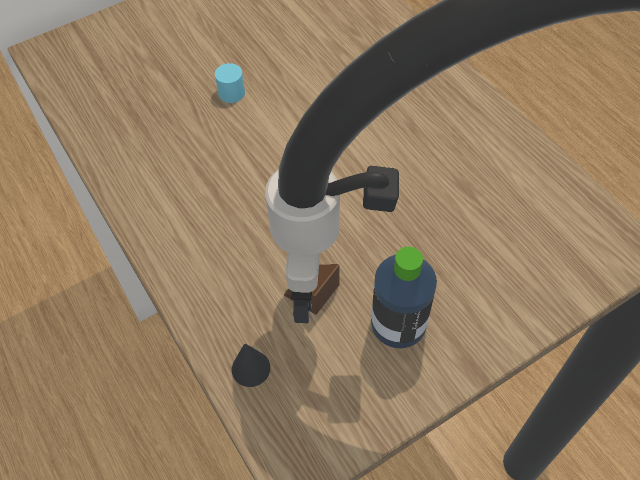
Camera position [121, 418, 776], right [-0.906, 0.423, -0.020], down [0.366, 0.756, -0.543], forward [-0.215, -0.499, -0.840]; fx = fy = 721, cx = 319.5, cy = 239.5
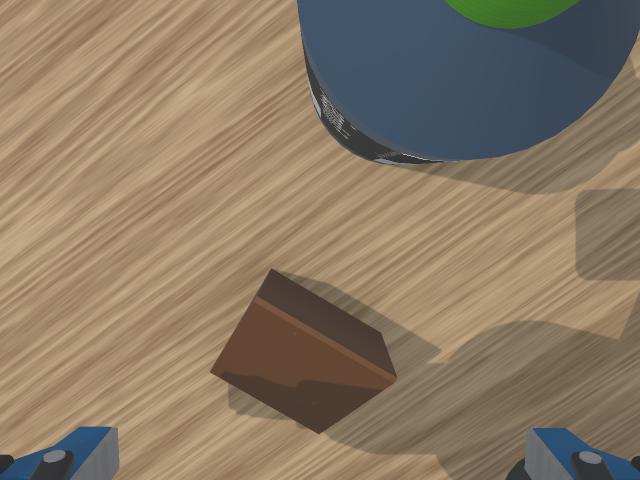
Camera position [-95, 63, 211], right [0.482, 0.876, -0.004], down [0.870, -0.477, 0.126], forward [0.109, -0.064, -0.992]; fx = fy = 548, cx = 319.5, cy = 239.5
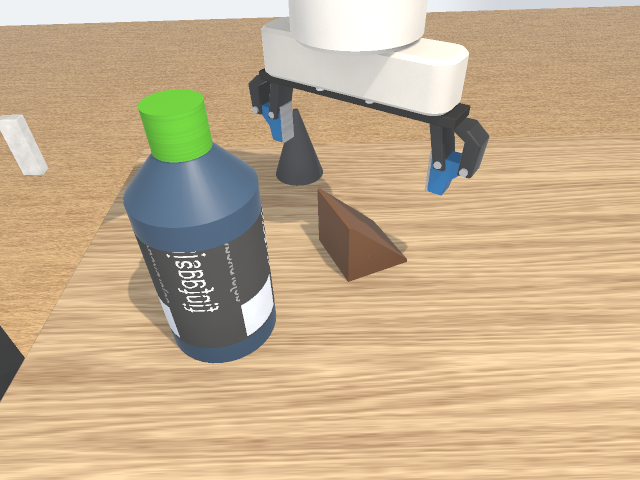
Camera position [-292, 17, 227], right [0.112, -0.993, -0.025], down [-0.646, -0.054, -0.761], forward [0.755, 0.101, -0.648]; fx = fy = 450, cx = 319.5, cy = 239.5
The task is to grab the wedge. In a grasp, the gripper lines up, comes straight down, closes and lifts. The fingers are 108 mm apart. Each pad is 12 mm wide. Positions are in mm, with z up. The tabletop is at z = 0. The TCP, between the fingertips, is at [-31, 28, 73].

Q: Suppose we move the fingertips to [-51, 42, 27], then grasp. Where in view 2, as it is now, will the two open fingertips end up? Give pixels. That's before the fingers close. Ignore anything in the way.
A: [170, 312] and [484, 313]

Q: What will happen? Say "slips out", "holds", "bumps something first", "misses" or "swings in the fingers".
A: slips out
